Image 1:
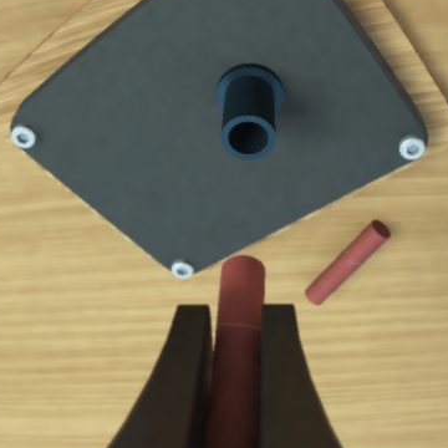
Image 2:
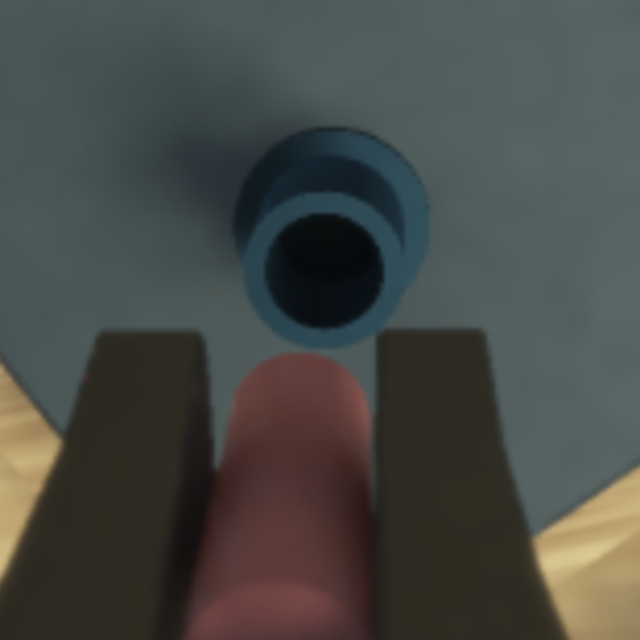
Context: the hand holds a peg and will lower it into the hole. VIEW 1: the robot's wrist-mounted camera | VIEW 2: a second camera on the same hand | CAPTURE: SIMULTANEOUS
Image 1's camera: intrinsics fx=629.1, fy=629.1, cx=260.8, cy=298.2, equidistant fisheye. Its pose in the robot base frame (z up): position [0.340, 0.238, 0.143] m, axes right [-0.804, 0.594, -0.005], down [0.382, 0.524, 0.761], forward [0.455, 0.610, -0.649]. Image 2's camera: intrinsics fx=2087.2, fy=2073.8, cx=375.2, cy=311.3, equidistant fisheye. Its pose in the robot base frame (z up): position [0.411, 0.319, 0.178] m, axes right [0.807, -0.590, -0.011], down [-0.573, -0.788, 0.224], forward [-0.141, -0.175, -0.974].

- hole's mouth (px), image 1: x=248, y=138
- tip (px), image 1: x=243, y=270
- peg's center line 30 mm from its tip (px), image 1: x=233, y=432
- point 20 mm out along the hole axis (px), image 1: x=245, y=199
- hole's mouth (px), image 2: x=324, y=271
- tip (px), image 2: x=299, y=419
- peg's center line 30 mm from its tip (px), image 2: x=282, y=613
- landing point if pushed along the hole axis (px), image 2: x=324, y=272
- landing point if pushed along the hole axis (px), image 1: x=248, y=138
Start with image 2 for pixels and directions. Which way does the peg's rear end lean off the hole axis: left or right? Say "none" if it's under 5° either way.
none
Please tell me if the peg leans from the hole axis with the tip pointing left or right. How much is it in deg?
left, 1°
